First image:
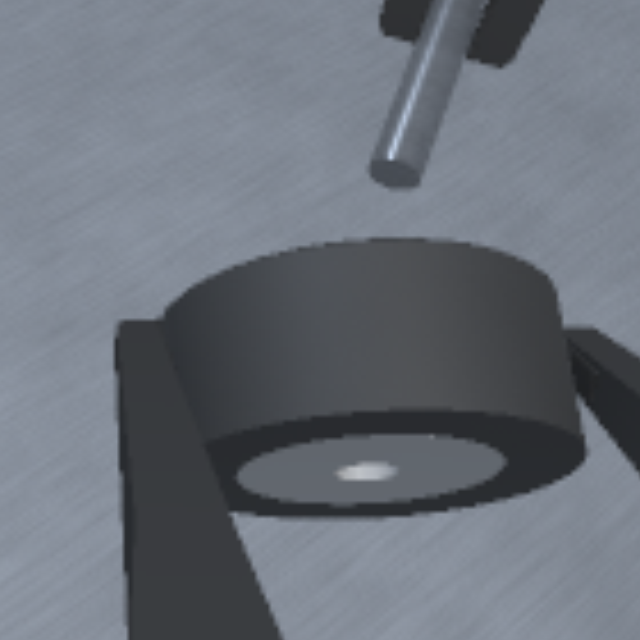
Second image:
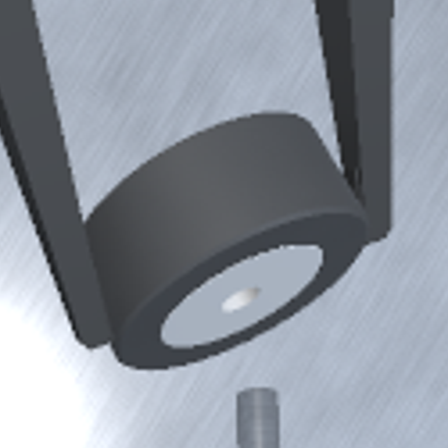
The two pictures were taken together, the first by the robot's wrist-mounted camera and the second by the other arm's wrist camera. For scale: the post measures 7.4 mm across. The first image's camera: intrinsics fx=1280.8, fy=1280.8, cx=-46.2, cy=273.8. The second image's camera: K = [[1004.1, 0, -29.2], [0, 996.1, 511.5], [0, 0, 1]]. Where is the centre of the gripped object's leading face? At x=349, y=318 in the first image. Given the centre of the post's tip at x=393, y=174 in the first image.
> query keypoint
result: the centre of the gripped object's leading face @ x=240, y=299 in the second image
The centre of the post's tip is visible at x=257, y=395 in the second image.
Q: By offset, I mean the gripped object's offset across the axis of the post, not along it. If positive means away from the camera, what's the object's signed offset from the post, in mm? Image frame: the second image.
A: +4 mm

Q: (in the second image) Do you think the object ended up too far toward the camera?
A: No

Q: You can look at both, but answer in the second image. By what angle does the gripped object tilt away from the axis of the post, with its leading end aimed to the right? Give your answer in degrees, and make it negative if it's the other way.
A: 24

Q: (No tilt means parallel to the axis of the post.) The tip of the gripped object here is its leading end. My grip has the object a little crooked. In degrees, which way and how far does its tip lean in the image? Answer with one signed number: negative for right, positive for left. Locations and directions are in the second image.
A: -24°

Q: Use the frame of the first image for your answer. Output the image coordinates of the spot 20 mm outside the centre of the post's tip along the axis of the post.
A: x=350, y=292

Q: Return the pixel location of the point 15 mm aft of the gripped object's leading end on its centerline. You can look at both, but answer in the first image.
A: x=361, y=423

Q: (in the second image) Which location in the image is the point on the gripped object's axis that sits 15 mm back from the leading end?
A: x=207, y=236

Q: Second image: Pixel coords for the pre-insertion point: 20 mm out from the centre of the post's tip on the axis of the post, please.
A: x=253, y=296

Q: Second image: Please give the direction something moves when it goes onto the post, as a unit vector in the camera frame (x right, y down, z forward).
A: [-0.04, 0.96, -0.27]

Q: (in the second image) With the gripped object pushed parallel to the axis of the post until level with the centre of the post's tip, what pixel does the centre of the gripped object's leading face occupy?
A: x=243, y=403

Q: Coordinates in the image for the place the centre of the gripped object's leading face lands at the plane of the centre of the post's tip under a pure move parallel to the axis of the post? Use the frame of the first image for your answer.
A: x=395, y=192

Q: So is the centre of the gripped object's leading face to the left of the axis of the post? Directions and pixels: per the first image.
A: no
